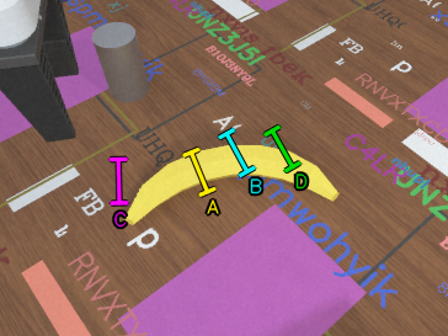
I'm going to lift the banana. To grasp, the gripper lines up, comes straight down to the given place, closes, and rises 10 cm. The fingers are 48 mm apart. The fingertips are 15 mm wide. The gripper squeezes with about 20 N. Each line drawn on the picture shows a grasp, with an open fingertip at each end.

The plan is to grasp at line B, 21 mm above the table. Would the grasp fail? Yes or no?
Yes
